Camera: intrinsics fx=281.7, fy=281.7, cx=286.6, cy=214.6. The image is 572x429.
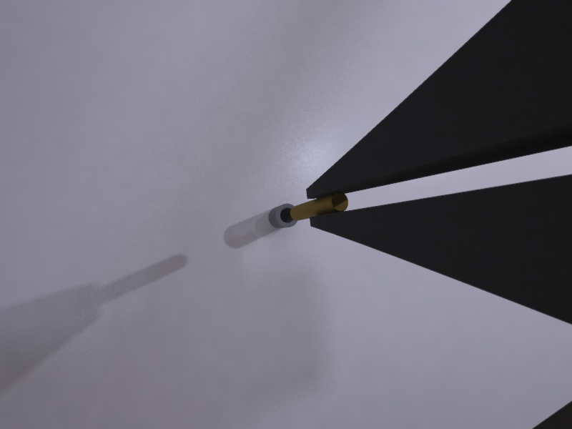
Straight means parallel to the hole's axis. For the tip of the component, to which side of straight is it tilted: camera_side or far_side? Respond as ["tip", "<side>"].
["tip", "camera_side"]
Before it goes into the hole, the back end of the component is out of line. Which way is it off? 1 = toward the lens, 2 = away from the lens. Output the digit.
2
